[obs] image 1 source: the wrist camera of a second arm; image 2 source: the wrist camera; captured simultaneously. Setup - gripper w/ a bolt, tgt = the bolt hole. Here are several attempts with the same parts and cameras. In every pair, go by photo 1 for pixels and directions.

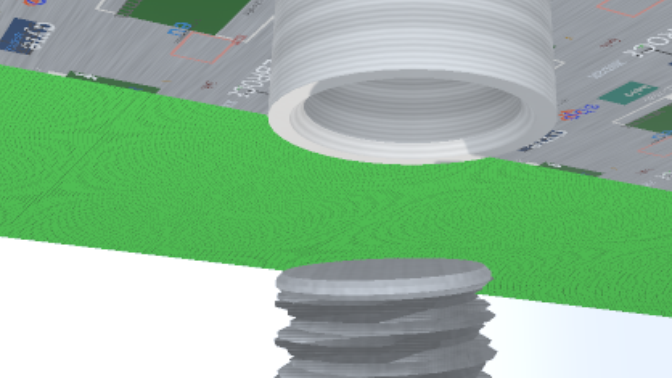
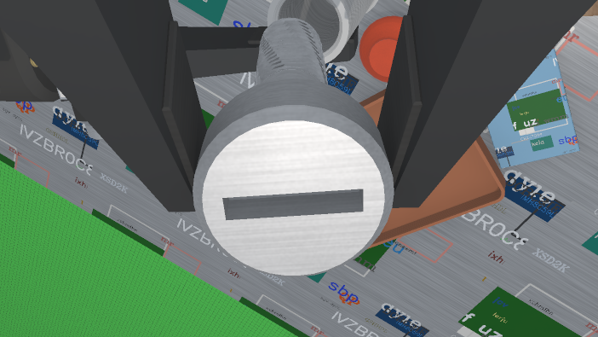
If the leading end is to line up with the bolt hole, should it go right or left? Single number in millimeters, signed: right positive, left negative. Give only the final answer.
3
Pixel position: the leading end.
(383, 268)

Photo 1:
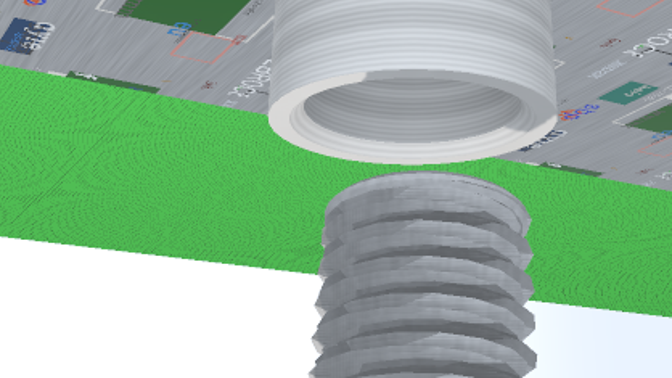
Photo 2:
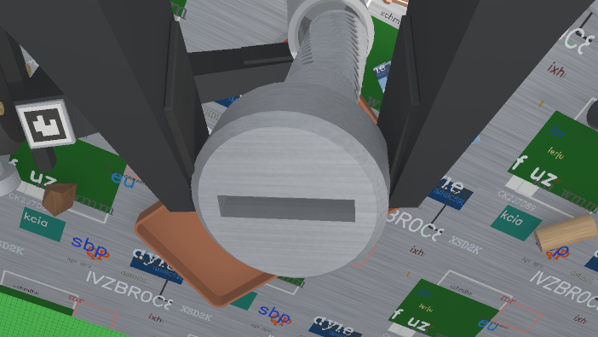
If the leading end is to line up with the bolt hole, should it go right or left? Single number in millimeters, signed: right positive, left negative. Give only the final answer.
-1
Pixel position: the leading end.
(426, 214)

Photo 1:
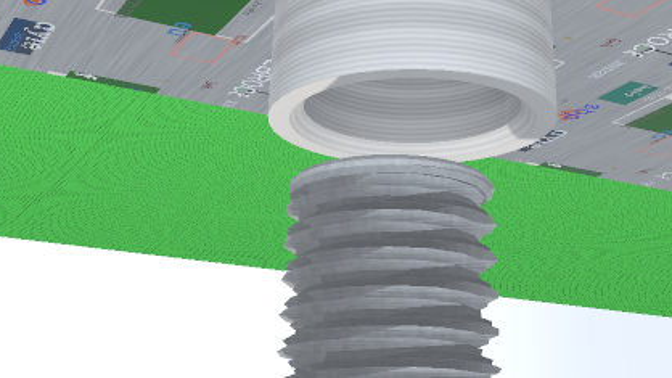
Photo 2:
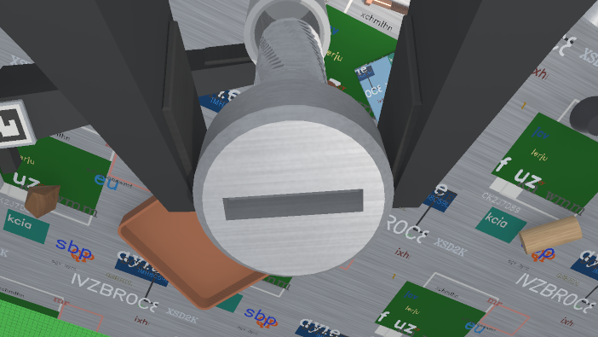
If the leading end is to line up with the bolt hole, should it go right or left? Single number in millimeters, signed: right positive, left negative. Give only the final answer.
2
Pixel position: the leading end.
(391, 182)

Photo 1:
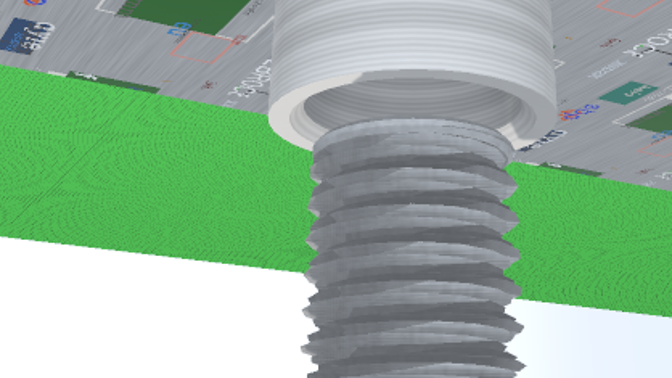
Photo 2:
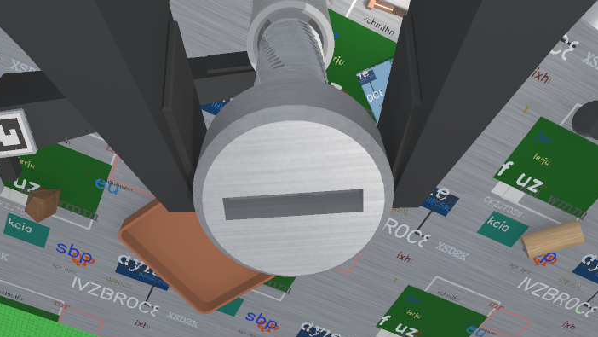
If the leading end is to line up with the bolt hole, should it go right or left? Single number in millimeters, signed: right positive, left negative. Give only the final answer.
0
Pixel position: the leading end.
(413, 146)

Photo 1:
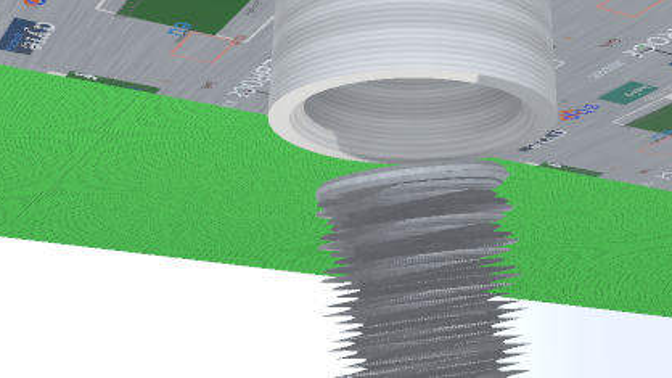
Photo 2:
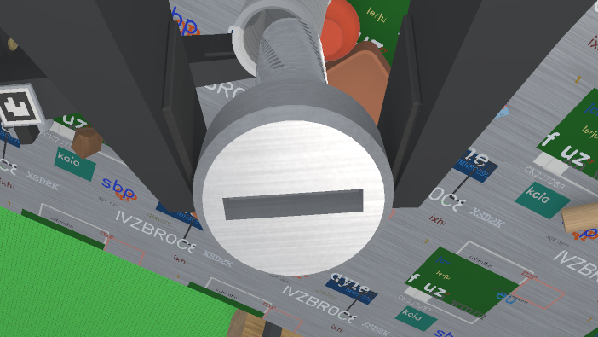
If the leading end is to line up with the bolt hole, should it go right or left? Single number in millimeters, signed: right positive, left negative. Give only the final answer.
0
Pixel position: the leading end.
(411, 176)
